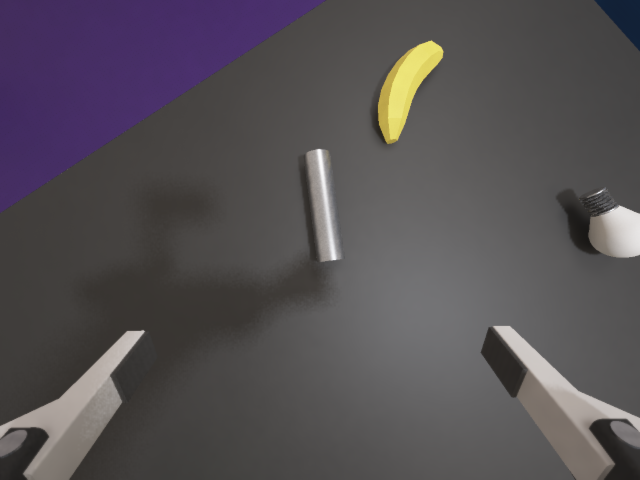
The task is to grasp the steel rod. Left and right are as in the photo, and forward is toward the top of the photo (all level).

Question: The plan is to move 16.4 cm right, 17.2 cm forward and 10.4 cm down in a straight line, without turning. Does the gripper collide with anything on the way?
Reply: No
